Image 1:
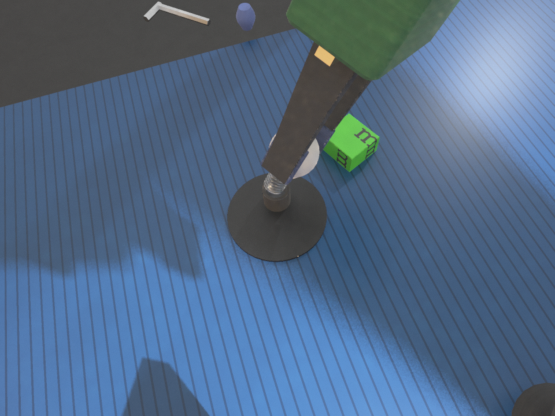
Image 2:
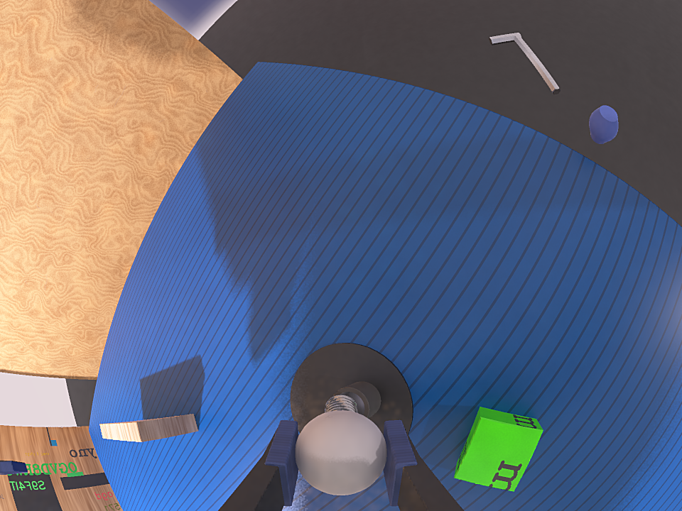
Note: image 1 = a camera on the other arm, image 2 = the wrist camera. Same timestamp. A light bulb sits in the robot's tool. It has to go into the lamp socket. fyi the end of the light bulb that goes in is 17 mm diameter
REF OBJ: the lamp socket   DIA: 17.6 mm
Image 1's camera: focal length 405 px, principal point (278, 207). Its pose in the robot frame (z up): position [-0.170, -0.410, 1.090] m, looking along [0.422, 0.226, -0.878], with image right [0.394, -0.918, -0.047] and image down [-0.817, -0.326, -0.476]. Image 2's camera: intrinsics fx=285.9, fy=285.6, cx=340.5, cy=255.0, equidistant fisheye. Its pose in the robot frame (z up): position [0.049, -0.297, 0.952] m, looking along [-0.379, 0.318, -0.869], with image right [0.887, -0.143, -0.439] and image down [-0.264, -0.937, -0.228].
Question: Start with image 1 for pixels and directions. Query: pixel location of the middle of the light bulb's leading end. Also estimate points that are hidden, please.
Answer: (273, 186)
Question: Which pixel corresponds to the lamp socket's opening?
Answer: (275, 188)
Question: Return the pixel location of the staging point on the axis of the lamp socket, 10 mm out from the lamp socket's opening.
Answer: (275, 181)
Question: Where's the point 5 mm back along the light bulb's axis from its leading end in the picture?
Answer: (275, 182)
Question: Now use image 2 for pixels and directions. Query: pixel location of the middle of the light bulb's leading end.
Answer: (340, 407)
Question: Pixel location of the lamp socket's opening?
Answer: (349, 407)
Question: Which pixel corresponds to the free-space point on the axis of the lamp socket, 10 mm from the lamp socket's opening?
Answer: (341, 411)
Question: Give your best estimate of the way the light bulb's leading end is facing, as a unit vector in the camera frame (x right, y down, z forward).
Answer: [0.00, 0.00, 1.00]
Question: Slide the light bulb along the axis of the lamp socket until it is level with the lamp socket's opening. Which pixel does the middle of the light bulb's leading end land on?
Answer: (344, 405)
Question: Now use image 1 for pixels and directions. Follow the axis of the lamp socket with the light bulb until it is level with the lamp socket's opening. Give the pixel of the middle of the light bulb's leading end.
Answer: (273, 190)
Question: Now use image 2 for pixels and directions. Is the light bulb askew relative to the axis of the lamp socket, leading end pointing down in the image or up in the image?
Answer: Up
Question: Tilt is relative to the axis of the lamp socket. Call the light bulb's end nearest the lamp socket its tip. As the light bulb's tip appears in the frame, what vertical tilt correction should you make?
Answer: Tip tilted down
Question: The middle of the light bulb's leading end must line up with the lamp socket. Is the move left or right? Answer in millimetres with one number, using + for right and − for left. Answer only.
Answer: +2.5
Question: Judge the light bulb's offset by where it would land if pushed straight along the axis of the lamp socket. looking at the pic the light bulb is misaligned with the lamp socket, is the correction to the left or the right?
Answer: to the right
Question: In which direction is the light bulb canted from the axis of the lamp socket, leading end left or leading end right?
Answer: Left
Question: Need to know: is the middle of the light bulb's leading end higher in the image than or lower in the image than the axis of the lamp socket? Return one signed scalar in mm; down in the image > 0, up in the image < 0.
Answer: -0.8
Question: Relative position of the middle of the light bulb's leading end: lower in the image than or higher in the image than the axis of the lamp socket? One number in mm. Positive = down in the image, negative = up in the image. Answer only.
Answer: -0.8
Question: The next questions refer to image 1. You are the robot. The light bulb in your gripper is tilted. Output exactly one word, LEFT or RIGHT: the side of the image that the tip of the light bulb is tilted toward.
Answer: LEFT
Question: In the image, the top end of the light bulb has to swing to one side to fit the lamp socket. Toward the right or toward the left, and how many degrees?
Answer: Toward the left, 27°
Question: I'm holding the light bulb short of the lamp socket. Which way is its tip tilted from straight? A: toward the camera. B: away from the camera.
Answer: A
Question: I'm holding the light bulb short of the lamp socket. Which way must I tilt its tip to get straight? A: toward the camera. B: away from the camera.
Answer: B
